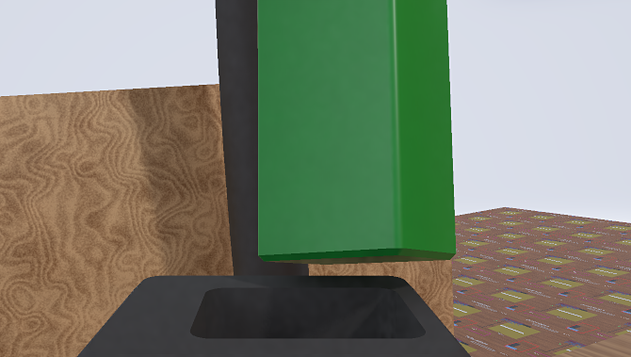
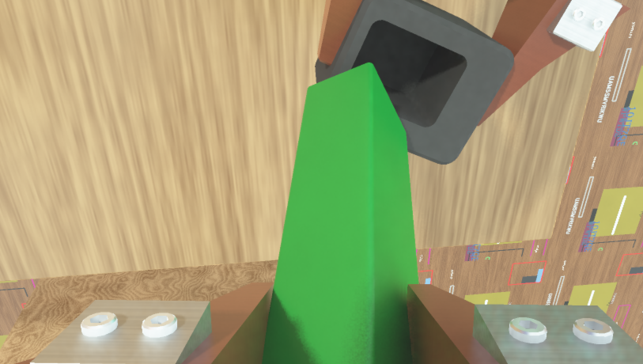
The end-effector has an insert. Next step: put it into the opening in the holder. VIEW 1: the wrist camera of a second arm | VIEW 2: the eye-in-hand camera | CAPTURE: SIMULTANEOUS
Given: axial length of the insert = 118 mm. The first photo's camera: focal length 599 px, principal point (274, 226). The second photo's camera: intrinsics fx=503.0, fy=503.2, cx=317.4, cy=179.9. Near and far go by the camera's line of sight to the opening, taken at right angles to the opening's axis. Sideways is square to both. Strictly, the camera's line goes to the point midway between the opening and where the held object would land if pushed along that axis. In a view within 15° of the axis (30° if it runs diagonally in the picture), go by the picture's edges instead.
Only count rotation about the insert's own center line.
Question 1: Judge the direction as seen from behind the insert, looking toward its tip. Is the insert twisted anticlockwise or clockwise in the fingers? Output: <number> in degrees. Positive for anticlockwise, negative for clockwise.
25

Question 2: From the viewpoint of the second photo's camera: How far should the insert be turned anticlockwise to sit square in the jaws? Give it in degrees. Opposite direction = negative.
-25
